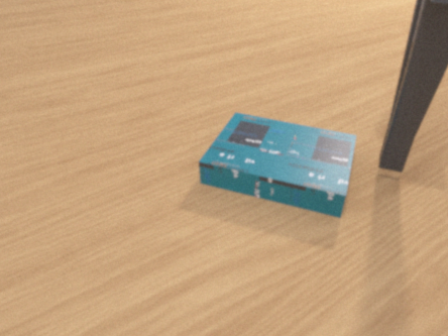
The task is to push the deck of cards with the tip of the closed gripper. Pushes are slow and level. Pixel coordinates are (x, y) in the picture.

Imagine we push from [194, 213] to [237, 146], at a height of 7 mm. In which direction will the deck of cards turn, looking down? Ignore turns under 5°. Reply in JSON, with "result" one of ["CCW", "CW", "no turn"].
{"result": "CW"}
